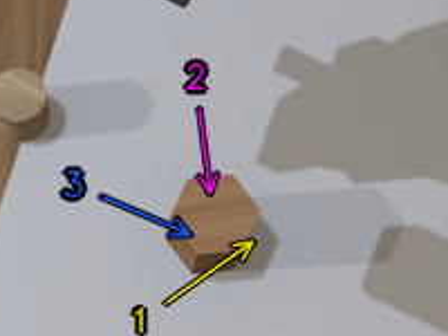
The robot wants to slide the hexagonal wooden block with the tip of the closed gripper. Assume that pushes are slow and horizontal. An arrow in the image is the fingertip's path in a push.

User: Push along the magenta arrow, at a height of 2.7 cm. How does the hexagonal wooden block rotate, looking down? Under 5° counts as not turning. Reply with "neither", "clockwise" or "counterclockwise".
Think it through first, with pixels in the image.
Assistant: The push goes from (199, 108) to (210, 192).
In the image, it goes mostly down.
The center of mass is at (211, 225). Projected to the push's height, it's at (213, 219).
The push's line passes through the center of mass.
Pushing down, through the center of mass, slides it with almost no turn.
Answer: neither
